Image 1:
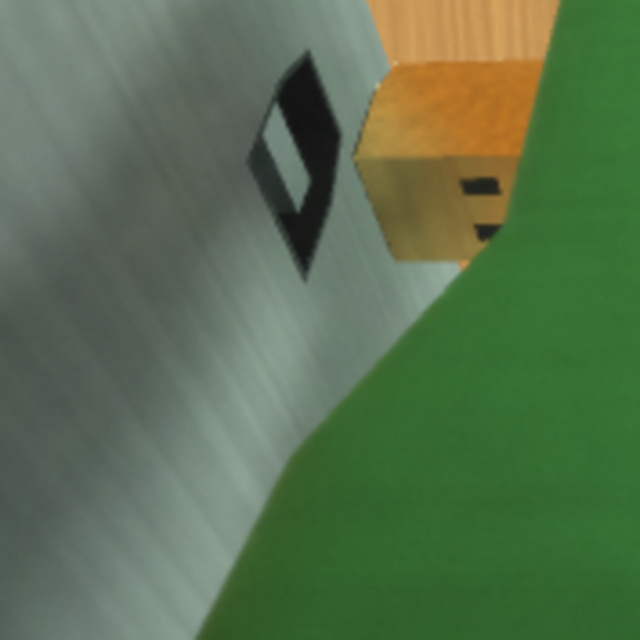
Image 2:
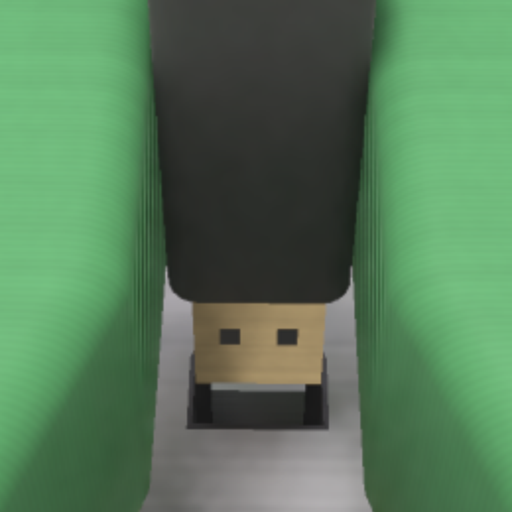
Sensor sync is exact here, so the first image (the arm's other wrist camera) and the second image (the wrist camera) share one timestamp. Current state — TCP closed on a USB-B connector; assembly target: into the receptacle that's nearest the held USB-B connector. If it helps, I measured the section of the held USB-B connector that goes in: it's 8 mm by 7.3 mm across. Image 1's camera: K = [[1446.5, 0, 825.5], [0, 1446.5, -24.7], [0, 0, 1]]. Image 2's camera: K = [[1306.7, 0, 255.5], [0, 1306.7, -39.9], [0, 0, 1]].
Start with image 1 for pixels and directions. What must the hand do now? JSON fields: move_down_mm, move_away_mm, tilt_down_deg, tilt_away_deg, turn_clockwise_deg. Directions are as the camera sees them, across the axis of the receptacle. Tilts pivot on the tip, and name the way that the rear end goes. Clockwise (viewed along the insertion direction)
{"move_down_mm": 0.0, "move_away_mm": 0.0, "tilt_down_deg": 0, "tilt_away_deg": 0, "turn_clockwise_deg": 0}
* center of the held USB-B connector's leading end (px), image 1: [388, 154]
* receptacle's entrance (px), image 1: [302, 156]
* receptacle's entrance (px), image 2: [258, 369]
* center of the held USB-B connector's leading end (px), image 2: [258, 335]
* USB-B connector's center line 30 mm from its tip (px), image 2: [261, 12]
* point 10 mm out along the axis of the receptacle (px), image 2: [259, 286]
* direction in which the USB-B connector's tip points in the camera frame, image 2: [0.00, 0.74, 0.67]
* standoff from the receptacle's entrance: 4.4 mm
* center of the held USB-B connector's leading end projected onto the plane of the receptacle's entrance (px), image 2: [258, 369]
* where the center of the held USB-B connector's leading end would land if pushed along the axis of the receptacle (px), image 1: [302, 155]
